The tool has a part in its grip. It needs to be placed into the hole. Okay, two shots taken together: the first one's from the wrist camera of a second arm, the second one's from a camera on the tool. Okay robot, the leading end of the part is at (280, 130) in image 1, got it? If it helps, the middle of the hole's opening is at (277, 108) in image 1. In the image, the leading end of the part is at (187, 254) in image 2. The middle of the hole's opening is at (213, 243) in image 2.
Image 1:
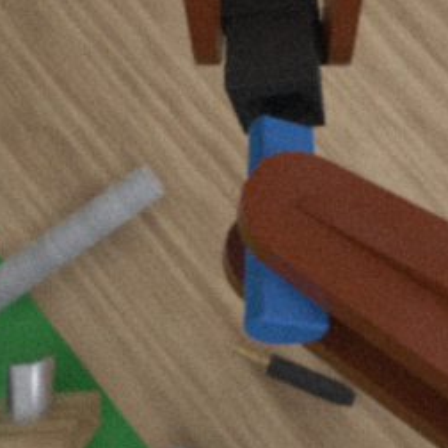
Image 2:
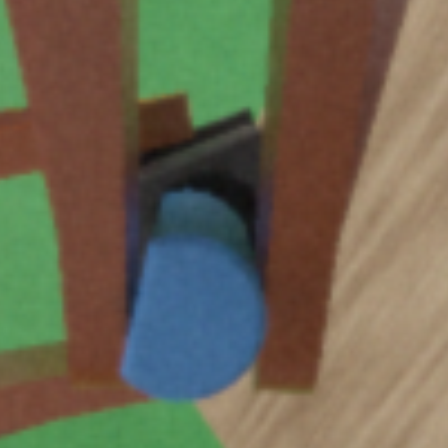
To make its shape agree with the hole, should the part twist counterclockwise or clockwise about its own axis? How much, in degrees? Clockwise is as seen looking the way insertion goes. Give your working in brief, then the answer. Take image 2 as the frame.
Across its tip, its midline runs from (145, 244) to (229, 263)
Matched to the hole, that would run from (147, 269) to (227, 238)
So it's rolled about 34° clockwise
=> 34° counterclockwise
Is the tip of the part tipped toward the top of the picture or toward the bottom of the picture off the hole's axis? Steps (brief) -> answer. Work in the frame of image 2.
Tip at (187, 254)
30 mm back along its center line: (183, 308)
If it were straight, that would be at (224, 293)
The difference has a component of 14.4 px toward the bottom of the picture
At about 13.69 px/mm, that's 14.4 / 13.69 = 1.1 mm
Its rear end leans asin(1.1 / 30) = 2° that way, so its tip points toward the top of the picture
=> Up
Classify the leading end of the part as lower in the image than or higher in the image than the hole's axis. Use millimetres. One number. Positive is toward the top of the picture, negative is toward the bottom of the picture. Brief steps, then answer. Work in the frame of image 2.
Tip at (187, 254), hole at (213, 243)
Gap along the axis ≈ 7.0 mm
Pushed straight in, it lands at (181, 247)
Its miss has a component of 4.0 px toward the bottom of the picture
Scale that way ≈ 10.14 px/mm
Offset = 4.0 / 10.14 = 0.4 mm
=> -0.4
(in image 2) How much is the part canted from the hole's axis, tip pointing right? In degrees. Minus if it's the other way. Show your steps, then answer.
Tip at (187, 254)
30 mm back along its center line: (183, 308)
If it were straight, that would be at (224, 293)
The difference has a component of 41.5 px left
At about 13.62 px/mm, that's 41.5 / 13.62 = 3.0 mm
Its rear end leans asin(3.0 / 30) = 6° that way, so its tip points right
=> 6
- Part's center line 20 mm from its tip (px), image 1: (283, 230)
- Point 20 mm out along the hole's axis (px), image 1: (281, 204)
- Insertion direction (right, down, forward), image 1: [-0.03, -0.82, 0.57]
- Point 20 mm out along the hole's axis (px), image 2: (239, 263)
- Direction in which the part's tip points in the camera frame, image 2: [0.03, -0.29, 0.96]
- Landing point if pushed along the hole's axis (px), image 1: (279, 99)
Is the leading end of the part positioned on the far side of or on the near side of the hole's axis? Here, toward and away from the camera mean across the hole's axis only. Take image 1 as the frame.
Near side
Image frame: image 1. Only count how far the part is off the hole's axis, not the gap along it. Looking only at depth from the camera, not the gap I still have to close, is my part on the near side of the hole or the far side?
It's on the near side.
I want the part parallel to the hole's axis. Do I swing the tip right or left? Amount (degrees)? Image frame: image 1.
1° left
